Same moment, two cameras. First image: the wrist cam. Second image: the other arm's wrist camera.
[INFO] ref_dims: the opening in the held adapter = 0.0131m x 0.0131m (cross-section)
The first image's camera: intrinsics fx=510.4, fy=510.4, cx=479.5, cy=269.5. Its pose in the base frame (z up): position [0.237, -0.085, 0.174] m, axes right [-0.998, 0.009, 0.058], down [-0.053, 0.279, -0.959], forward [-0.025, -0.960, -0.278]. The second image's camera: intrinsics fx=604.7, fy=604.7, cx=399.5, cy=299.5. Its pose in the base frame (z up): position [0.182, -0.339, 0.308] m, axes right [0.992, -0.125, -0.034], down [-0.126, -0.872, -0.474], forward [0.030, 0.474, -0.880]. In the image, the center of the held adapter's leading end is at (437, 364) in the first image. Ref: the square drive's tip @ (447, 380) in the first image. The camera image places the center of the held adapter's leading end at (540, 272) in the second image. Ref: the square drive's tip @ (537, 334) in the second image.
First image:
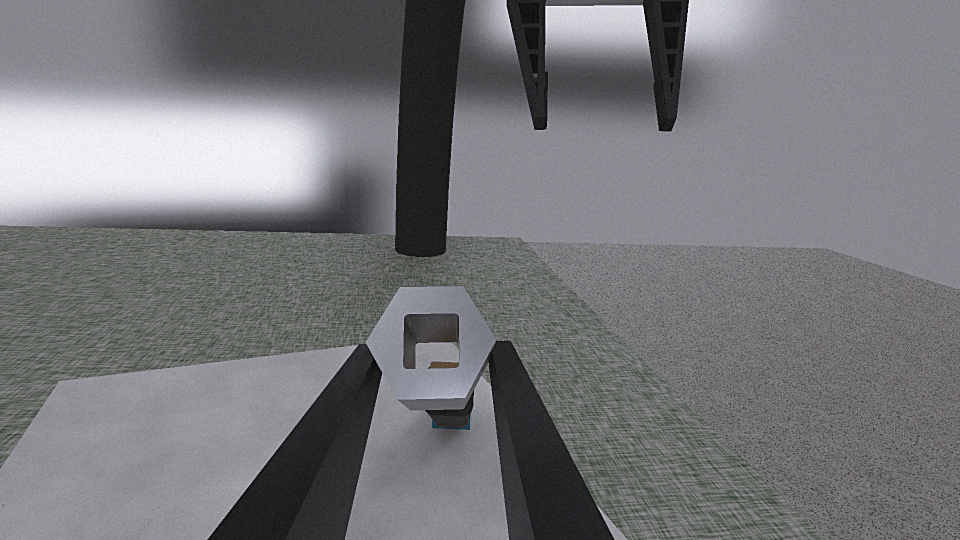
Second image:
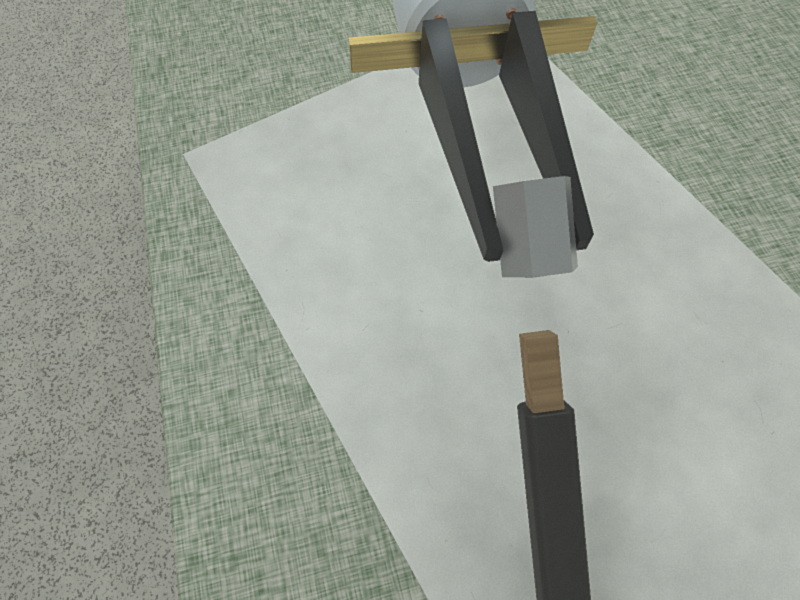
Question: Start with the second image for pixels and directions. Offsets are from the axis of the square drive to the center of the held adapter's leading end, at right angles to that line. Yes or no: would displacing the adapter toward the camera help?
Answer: No
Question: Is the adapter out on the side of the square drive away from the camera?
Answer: No
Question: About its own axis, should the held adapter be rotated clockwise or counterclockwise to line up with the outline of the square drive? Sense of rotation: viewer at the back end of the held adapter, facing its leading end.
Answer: clockwise
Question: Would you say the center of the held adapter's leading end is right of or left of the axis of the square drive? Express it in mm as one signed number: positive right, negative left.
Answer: +3
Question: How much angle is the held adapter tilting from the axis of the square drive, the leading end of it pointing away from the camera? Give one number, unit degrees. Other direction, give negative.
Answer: 0
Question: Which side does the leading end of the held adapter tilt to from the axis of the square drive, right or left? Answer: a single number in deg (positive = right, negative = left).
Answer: 0
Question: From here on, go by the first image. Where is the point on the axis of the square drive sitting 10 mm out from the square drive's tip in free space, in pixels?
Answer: (447, 376)
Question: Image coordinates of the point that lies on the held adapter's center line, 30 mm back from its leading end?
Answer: (432, 344)
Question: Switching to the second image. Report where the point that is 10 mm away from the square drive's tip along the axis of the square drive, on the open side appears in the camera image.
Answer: (535, 309)
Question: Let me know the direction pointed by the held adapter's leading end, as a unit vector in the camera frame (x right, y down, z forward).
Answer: [0.12, 0.98, 0.13]
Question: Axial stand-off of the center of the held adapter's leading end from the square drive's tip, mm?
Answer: 25 mm
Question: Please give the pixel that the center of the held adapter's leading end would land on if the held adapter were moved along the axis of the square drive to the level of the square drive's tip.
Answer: (545, 334)
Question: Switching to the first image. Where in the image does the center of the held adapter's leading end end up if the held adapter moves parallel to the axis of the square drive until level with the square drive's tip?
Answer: (439, 375)
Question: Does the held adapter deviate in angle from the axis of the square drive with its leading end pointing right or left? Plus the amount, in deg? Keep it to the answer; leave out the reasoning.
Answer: 0°
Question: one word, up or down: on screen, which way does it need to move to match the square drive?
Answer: down
